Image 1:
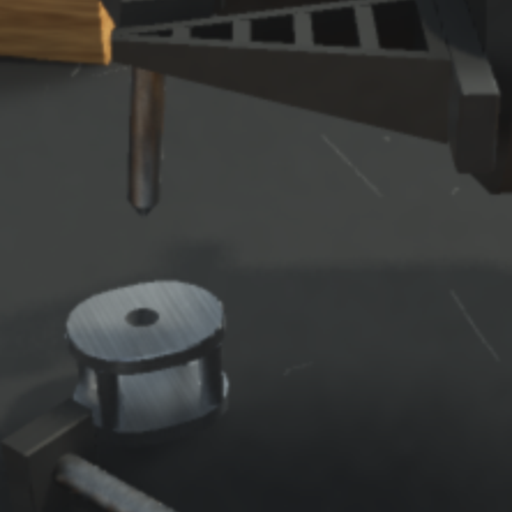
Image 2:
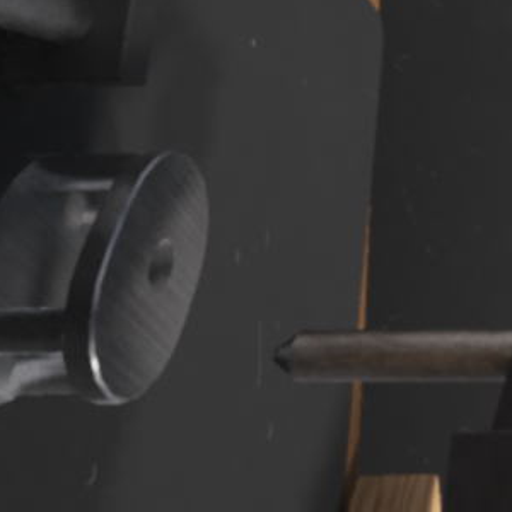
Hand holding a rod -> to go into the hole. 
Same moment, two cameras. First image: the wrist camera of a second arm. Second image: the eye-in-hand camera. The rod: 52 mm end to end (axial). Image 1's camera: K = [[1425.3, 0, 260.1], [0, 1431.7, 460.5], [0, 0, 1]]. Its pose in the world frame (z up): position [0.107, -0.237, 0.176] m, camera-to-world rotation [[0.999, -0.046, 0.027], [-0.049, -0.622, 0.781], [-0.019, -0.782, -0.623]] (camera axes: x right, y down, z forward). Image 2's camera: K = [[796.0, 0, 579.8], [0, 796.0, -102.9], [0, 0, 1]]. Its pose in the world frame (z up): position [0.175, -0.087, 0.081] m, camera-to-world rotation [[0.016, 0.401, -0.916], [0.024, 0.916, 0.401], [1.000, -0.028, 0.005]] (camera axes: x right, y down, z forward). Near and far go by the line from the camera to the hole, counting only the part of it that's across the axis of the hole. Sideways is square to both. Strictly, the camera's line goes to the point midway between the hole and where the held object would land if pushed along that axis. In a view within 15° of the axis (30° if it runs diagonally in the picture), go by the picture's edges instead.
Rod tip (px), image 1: x=142, y=214
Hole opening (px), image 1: x=142, y=317
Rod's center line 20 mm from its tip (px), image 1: x=146, y=128
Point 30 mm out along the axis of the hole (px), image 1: x=130, y=180
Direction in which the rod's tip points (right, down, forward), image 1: [-0.09, 0.71, 0.70]
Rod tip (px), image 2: x=275, y=355
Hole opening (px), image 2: x=161, y=265
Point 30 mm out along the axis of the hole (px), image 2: x=375, y=258
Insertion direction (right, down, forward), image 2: [-1.00, 0.03, 0.00]
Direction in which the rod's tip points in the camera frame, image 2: [-0.99, 0.08, 0.13]
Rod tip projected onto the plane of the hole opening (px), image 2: x=187, y=358
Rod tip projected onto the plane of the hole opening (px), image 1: x=147, y=270
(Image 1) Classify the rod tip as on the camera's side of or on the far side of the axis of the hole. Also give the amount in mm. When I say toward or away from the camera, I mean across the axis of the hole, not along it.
18 mm to the far side
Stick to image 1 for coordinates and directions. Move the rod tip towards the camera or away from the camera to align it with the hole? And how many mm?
18 mm towards
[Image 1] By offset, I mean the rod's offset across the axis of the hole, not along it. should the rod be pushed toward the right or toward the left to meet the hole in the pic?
toward the left
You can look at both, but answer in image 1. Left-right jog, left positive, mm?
2 mm
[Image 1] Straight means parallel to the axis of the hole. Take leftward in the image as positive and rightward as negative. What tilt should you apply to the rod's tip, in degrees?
-6°
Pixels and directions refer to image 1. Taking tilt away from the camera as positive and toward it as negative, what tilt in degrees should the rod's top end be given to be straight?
+6°
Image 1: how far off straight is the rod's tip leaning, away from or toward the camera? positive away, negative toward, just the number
+6°
